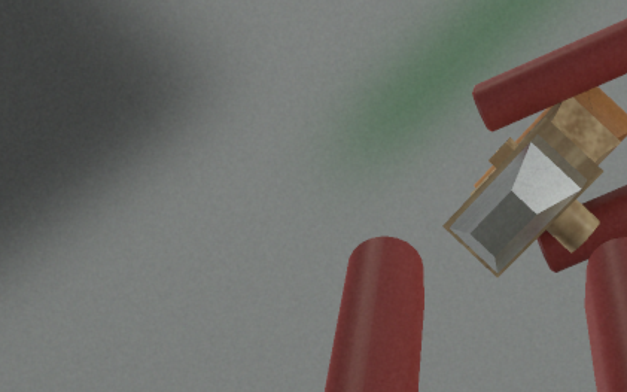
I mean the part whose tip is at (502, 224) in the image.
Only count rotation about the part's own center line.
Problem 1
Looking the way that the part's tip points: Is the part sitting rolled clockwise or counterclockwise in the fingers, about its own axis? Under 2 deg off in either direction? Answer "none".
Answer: clockwise
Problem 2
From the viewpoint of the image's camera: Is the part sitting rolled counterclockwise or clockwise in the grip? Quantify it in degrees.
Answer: 24 deg counterclockwise
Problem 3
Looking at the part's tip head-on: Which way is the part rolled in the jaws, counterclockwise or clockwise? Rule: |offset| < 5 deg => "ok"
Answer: counterclockwise
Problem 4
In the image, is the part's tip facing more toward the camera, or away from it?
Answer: toward
